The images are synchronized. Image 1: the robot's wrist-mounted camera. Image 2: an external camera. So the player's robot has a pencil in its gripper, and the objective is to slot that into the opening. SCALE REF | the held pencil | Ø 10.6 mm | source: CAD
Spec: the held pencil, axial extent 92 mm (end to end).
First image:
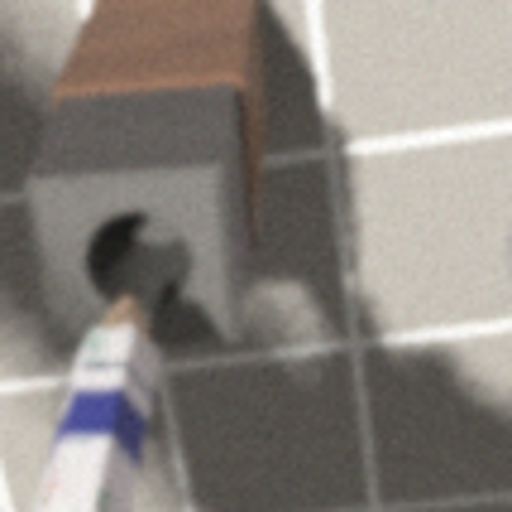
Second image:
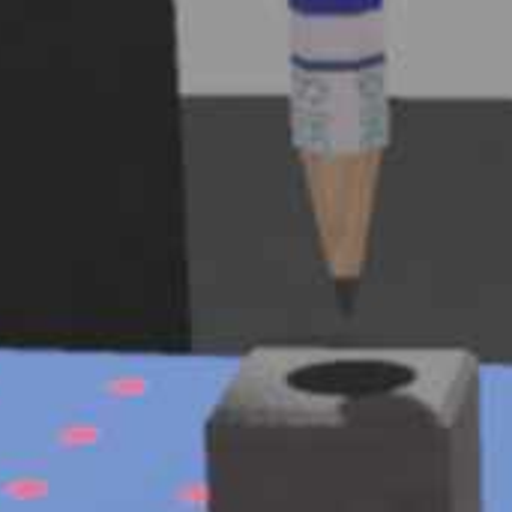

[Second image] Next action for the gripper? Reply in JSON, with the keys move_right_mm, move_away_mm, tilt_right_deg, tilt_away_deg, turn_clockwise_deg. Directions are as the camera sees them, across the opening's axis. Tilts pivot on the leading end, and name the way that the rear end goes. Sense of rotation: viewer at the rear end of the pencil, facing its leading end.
{"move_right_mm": 0.3, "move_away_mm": 0.9, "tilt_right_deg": 0, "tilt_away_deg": 0, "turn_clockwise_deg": 0}
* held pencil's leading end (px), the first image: (133, 292)
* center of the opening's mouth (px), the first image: (138, 262)
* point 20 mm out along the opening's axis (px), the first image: (123, 328)
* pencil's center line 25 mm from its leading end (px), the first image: (112, 382)
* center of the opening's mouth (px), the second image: (351, 377)
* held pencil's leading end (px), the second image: (346, 315)
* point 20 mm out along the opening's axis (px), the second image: (345, 204)
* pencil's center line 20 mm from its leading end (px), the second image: (340, 140)
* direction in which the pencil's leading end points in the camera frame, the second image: [0.04, 0.96, 0.28]
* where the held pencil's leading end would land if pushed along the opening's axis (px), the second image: (348, 379)
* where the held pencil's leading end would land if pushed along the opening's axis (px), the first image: (138, 268)
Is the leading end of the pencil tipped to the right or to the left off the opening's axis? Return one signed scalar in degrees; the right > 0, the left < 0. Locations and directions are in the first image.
0
